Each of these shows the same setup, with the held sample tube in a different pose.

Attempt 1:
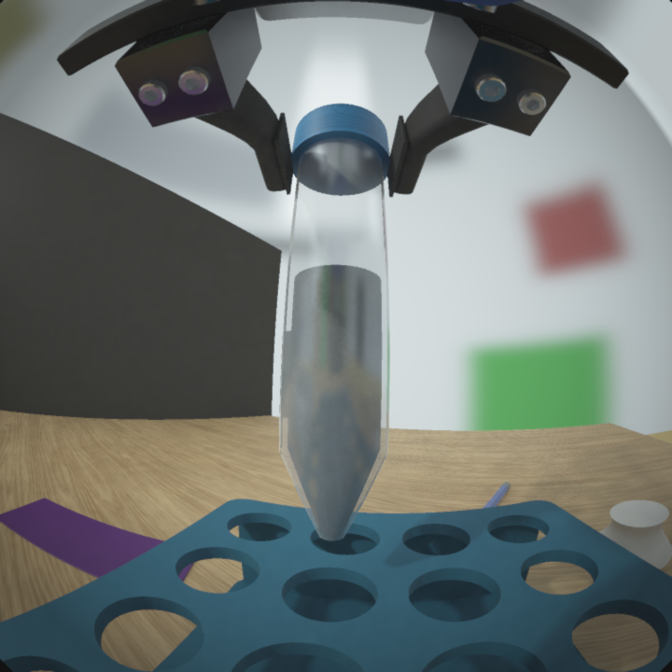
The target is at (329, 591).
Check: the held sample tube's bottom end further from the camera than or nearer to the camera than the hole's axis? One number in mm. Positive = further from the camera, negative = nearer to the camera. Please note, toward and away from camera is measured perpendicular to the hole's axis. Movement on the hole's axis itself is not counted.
-0.2
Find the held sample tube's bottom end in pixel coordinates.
(331, 534)

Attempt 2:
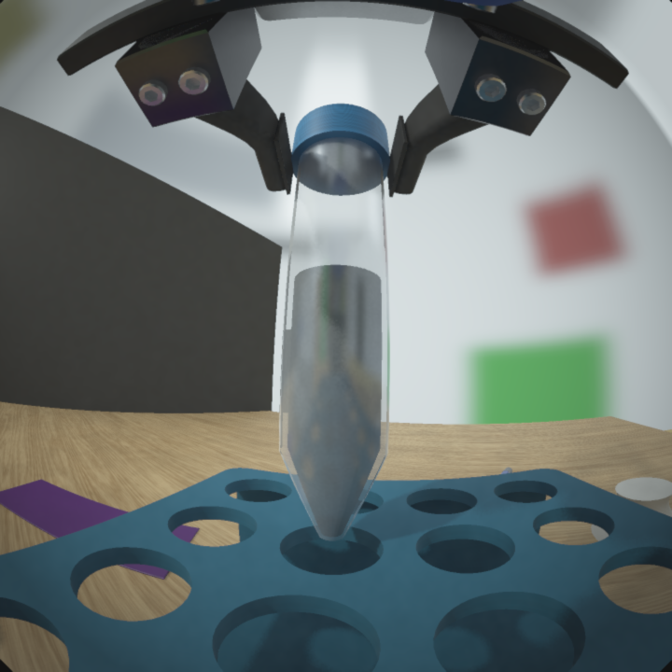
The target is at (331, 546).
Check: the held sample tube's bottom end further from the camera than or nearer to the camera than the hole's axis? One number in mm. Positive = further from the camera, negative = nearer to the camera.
0.2
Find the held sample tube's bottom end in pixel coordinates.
(331, 534)

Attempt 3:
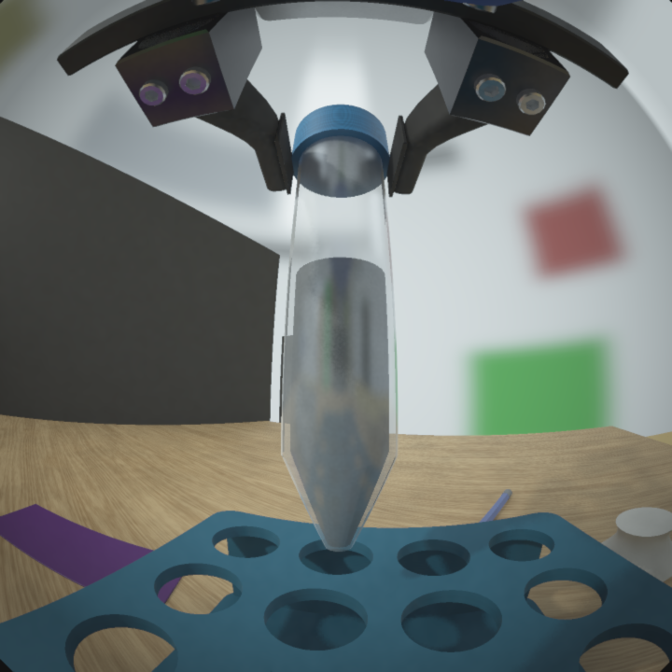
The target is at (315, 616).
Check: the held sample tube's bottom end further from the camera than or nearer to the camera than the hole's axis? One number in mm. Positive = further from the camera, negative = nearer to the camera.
1.8
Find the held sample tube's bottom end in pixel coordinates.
(338, 545)

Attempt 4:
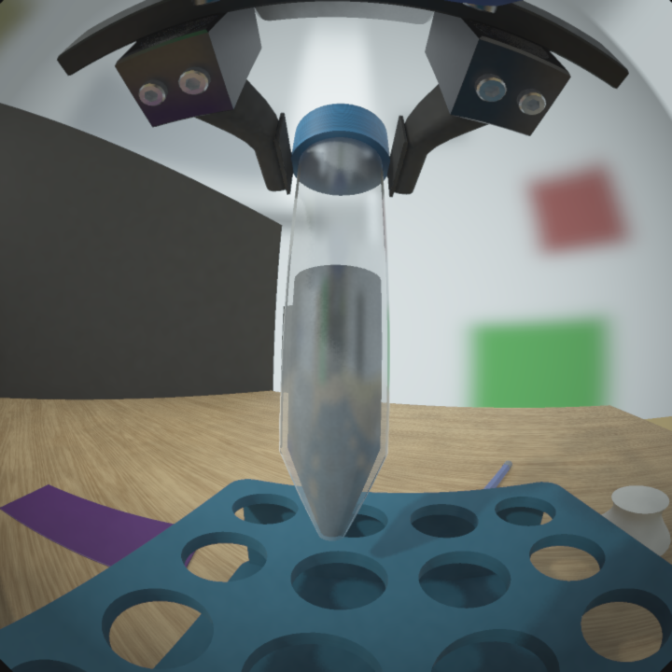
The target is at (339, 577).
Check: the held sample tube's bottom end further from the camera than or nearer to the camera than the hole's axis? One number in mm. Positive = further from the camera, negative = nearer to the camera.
0.4
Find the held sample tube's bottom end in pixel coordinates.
(331, 534)

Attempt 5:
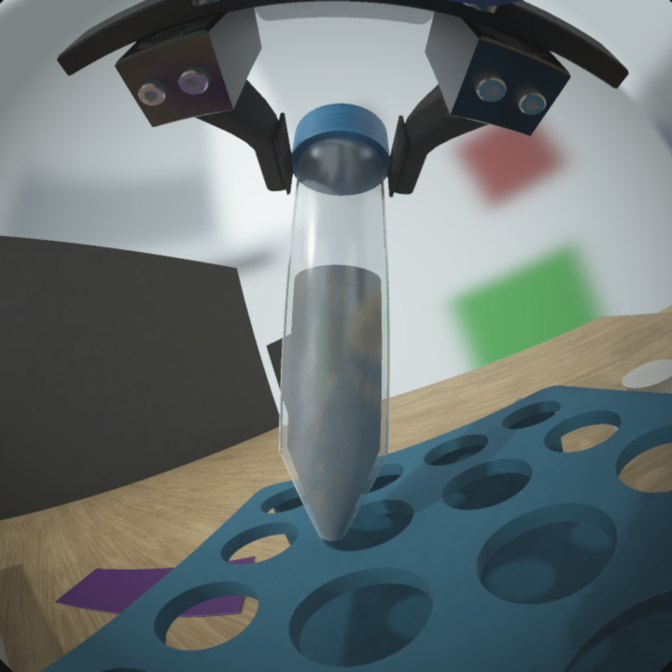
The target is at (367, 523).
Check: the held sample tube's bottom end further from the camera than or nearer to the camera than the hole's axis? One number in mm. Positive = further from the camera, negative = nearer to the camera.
-5.6
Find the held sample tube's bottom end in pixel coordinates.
(331, 534)

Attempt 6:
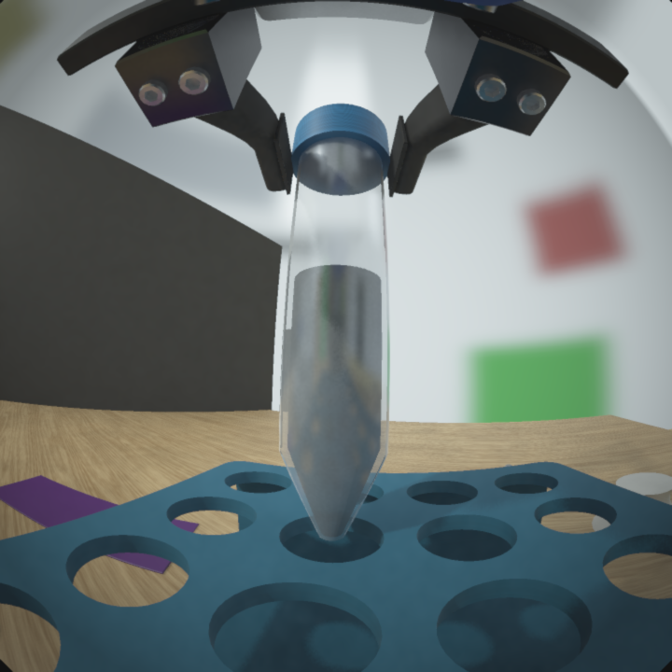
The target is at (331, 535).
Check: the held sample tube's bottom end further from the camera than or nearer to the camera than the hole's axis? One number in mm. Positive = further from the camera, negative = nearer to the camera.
0.0
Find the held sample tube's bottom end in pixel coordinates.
(331, 534)

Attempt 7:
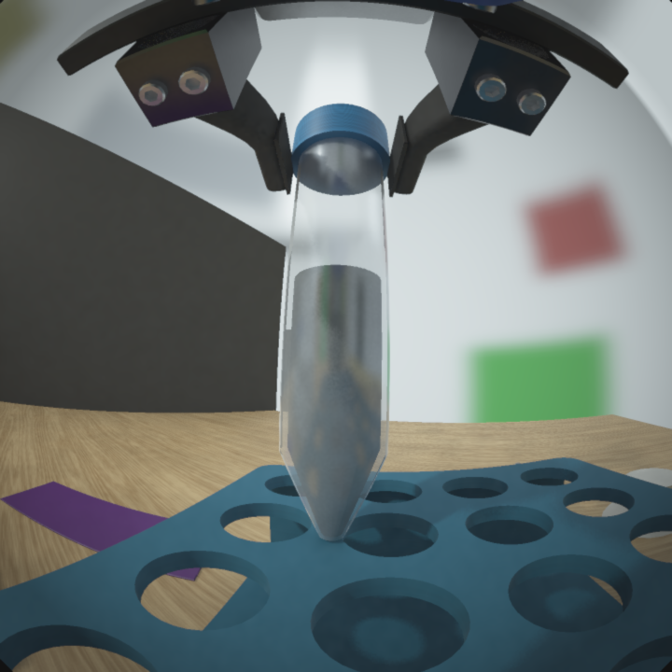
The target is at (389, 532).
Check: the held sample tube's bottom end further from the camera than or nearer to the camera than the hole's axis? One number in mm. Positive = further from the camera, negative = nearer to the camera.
-4.7
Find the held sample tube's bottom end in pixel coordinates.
(331, 534)

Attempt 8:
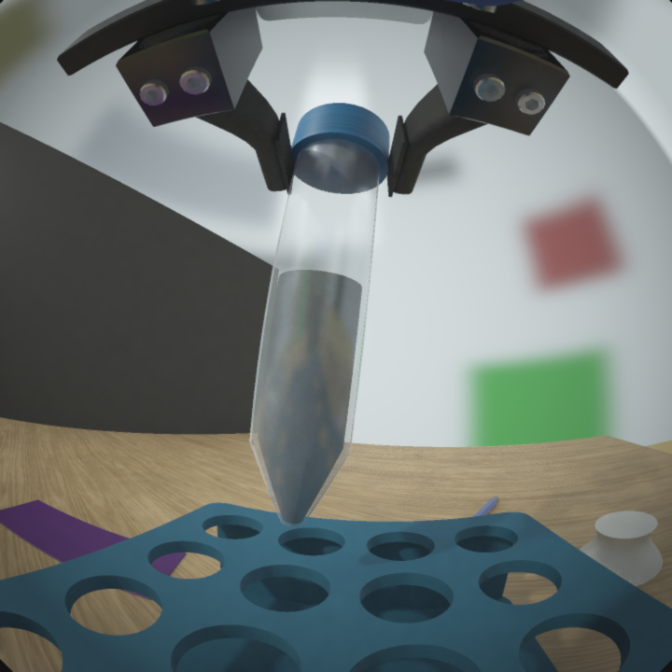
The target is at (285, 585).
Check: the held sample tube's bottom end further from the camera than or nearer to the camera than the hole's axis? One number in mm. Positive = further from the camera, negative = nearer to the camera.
0.3
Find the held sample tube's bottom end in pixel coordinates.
(292, 521)
